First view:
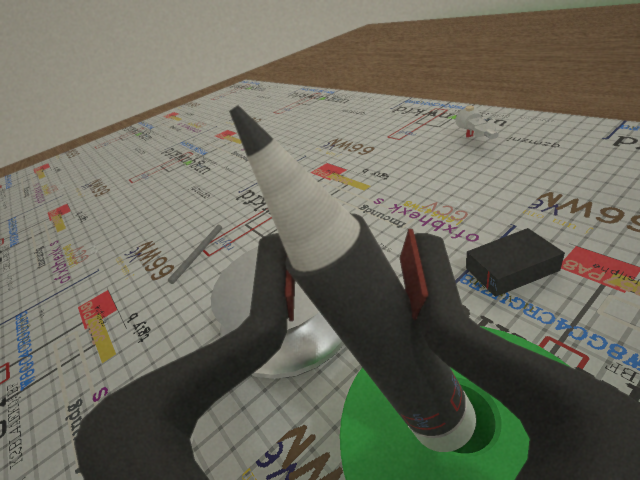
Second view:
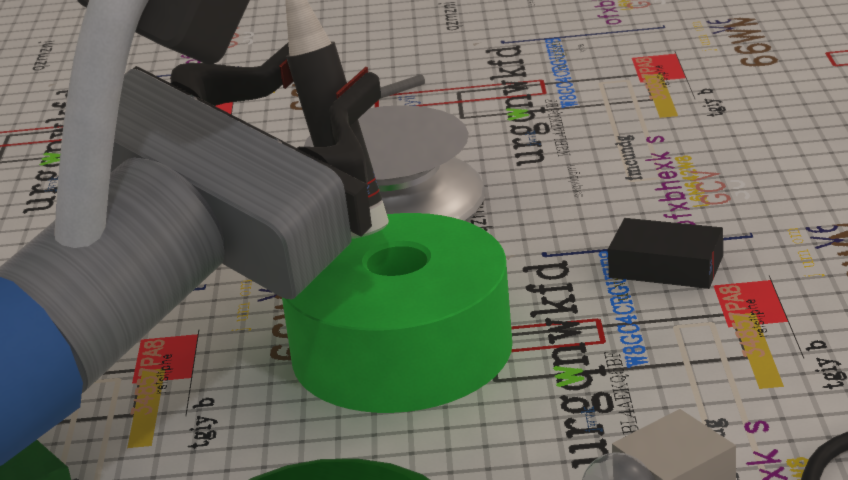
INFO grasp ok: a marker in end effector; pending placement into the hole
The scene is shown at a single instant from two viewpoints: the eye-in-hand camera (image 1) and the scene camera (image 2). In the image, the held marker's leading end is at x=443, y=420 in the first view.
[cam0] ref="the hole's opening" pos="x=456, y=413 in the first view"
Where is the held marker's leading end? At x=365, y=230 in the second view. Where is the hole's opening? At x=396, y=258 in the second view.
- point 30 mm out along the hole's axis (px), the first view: x=459, y=351
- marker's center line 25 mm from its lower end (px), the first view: x=405, y=363
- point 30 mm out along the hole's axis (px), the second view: x=387, y=177
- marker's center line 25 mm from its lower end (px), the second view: x=343, y=158
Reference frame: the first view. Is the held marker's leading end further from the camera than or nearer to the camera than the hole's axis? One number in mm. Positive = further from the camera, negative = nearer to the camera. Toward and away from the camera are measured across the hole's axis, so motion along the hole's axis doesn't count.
-8
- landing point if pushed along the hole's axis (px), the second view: x=369, y=263
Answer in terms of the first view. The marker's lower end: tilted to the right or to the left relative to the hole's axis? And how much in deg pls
19° right
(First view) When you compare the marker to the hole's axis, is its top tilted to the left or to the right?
left
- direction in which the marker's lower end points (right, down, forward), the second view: [0.28, 0.93, 0.23]
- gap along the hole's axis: 12 mm
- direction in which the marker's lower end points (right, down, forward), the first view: [0.50, 0.74, 0.45]
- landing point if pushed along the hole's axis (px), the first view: x=443, y=441
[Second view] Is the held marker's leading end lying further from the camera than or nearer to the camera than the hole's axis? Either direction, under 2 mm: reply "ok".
ok
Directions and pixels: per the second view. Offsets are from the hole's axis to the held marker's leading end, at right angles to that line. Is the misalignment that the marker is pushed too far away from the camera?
No
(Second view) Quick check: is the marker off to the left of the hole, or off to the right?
It's off to the left.
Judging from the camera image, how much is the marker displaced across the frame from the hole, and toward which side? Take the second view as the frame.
9 mm toward the left
